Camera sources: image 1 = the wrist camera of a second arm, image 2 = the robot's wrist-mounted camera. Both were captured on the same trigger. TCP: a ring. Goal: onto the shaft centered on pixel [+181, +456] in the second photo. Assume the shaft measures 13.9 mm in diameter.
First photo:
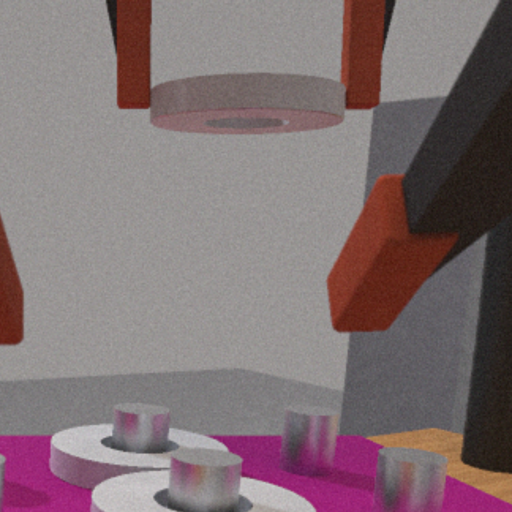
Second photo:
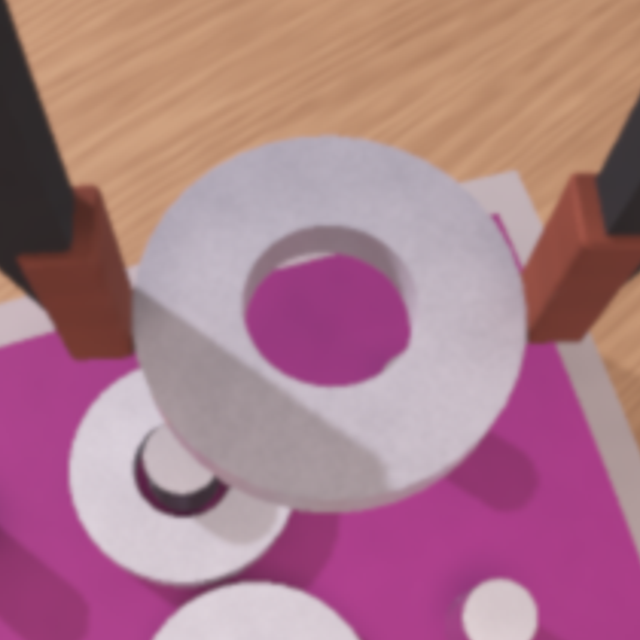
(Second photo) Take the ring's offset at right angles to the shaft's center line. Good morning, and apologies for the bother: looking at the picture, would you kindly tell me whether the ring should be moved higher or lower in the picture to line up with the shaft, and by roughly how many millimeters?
Higher, by 2.7 mm
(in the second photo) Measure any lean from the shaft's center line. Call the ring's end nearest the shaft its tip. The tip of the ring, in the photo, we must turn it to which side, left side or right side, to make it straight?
left
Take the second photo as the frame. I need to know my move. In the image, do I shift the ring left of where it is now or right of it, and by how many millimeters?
Left of it, 19.4 mm
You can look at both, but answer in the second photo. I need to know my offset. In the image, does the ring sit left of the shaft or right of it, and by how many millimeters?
Right of it, 19.4 mm
